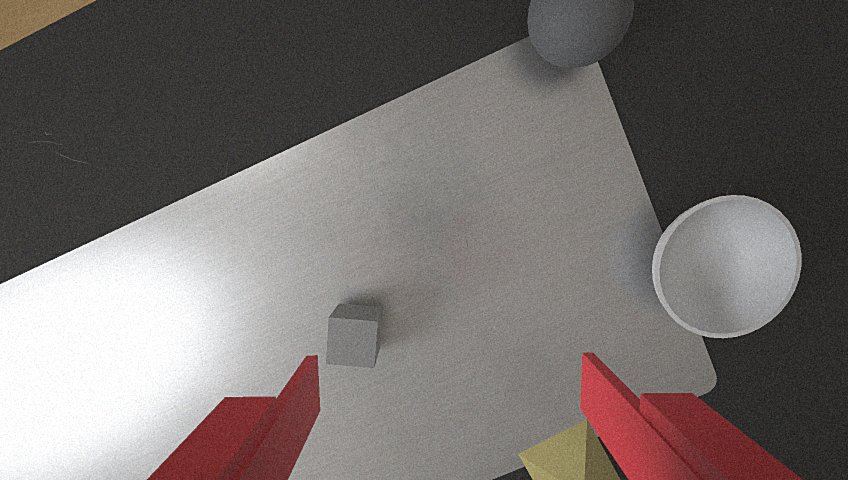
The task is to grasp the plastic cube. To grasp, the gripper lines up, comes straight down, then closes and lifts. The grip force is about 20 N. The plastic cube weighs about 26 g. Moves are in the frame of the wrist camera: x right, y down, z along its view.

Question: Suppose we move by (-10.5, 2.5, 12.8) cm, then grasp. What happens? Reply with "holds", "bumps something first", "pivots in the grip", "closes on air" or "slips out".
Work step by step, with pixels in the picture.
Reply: Open fingertips: (214, 354) and (358, 353)
Their height above the table: 0.9 cm
Way in: a finger hits the plastic cube at (357, 366).
Answer: bumps something first
